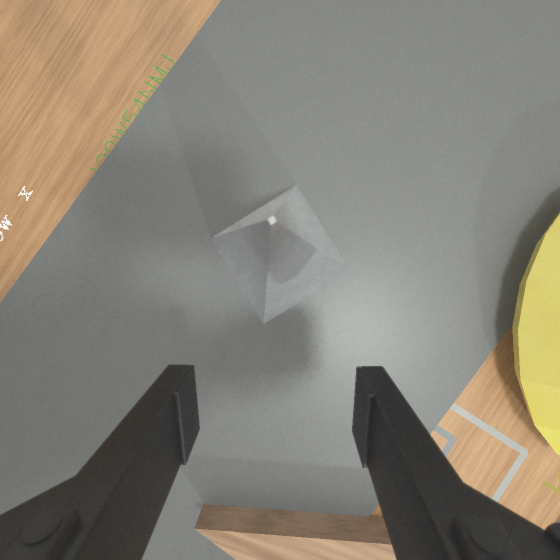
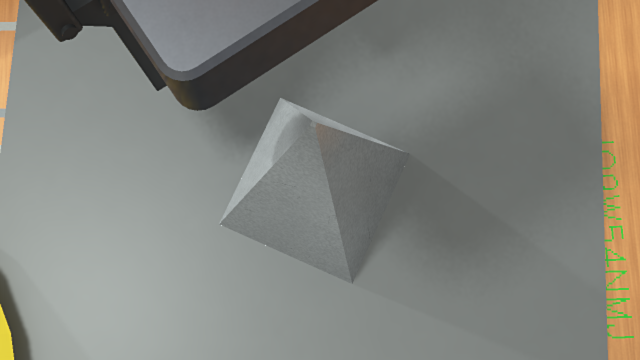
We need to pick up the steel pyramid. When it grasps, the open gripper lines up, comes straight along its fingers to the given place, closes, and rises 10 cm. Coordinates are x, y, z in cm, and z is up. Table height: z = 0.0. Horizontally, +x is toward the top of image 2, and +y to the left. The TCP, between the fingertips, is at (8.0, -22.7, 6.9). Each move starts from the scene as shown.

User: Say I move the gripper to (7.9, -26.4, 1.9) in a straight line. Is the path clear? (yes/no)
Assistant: no

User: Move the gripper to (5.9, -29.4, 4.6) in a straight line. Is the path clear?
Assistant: No
